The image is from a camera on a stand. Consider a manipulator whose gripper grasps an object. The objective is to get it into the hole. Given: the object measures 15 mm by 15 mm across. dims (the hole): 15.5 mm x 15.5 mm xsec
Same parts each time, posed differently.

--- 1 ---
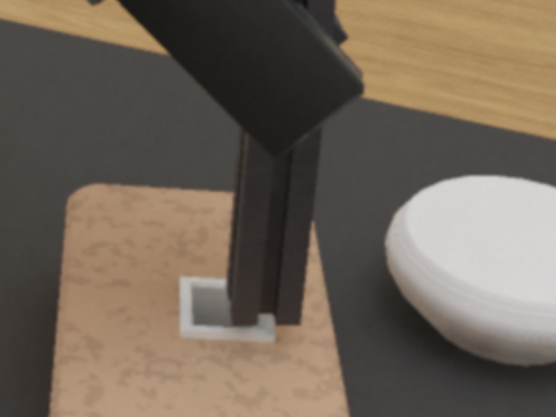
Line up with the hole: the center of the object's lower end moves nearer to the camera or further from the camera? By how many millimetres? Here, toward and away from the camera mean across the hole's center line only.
4.8 mm further

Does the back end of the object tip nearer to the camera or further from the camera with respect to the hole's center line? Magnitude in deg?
1° nearer

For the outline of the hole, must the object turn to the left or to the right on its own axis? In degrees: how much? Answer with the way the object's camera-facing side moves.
3° left
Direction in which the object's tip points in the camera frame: [-0.06, 0.89, 0.45]
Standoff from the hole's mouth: 4.6 mm

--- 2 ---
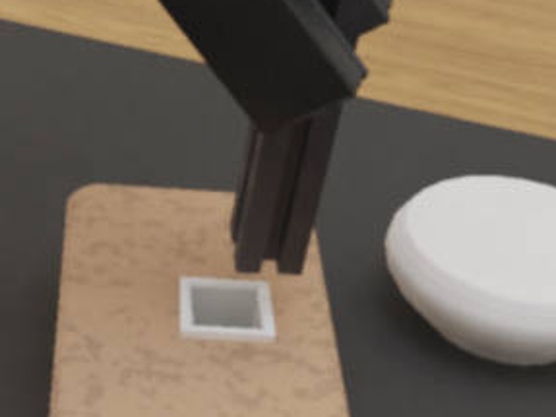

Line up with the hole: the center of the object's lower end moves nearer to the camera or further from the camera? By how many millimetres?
7.1 mm nearer

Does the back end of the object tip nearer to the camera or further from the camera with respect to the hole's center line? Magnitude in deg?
11° nearer

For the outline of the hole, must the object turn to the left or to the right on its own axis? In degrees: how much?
4° left
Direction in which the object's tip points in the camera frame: [-0.14, 0.79, 0.60]
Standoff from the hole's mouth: 11.3 mm

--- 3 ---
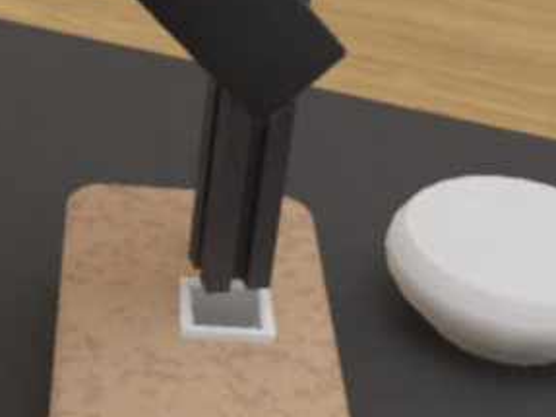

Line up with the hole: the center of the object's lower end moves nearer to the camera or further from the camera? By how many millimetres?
4.2 mm nearer

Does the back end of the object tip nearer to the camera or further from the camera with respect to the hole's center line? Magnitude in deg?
0°

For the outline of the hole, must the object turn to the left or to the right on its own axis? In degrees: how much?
14° left
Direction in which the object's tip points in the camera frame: [-0.10, 0.89, 0.44]
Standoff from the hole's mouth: 6.1 mm

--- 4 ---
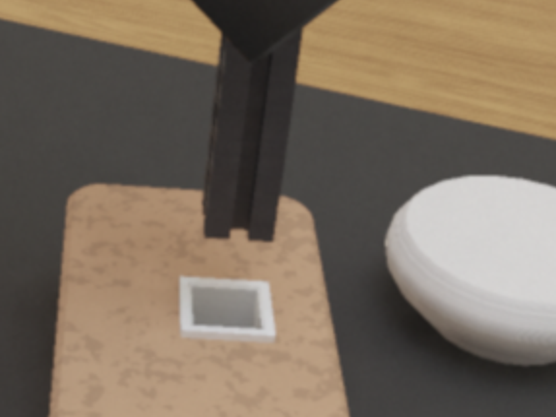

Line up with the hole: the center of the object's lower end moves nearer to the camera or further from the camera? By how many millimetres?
0.0 mm

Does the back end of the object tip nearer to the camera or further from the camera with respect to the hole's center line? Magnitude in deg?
0°

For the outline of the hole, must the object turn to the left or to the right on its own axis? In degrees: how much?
0°
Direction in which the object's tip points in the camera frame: [-0.10, 0.89, 0.44]
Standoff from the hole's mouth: 22.2 mm
